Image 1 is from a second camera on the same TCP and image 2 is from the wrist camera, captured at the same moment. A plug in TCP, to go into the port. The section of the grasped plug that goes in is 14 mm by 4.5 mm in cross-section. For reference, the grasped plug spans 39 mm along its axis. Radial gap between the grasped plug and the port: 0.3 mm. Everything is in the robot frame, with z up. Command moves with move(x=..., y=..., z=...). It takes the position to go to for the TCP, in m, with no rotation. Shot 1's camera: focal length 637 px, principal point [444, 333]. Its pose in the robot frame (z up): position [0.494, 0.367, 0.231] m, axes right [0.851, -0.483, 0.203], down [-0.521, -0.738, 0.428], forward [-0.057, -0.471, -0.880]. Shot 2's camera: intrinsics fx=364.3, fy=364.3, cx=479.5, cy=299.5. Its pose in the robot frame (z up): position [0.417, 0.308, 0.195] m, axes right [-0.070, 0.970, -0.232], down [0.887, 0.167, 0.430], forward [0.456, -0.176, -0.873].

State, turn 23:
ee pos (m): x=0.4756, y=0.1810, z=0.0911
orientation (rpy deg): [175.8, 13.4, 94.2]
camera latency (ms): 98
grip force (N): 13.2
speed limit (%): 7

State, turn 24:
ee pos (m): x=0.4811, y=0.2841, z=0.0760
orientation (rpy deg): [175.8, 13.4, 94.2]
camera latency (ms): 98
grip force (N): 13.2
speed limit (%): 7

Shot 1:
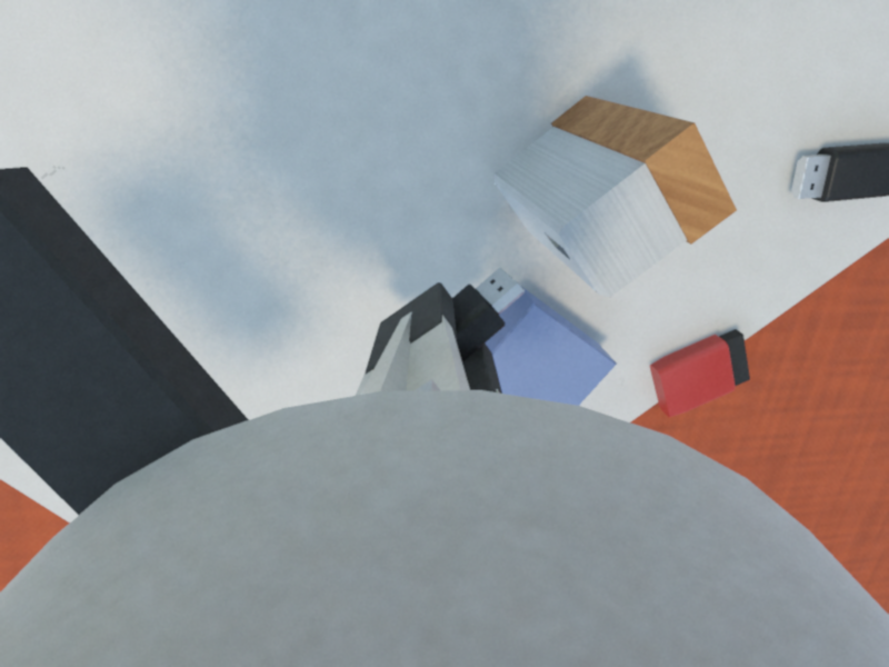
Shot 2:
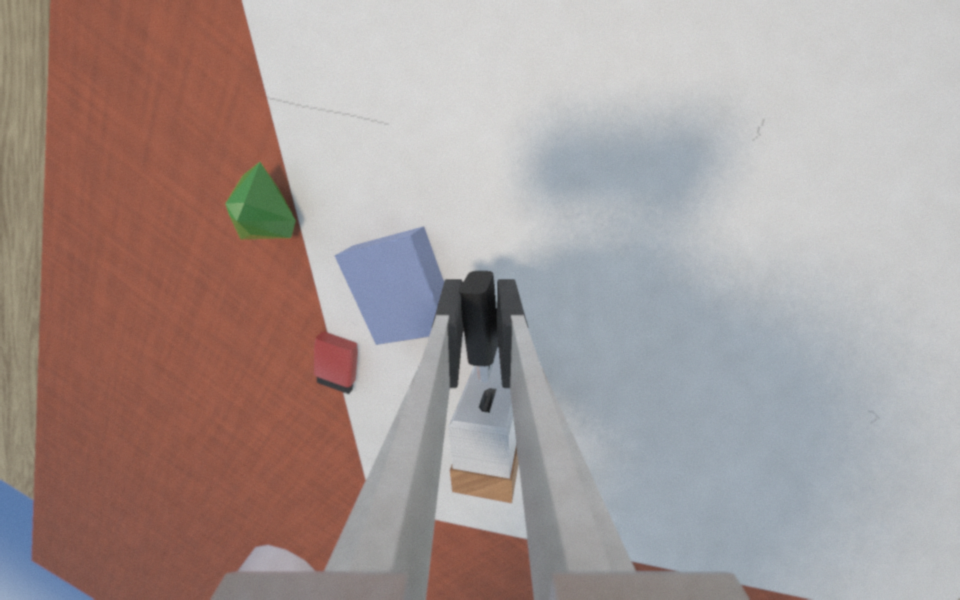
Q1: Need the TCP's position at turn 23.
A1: x=0.4756, y=0.1810, z=0.0911

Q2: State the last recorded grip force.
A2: 13.2 N

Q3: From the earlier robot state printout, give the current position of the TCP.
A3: x=0.4811, y=0.2841, z=0.0760
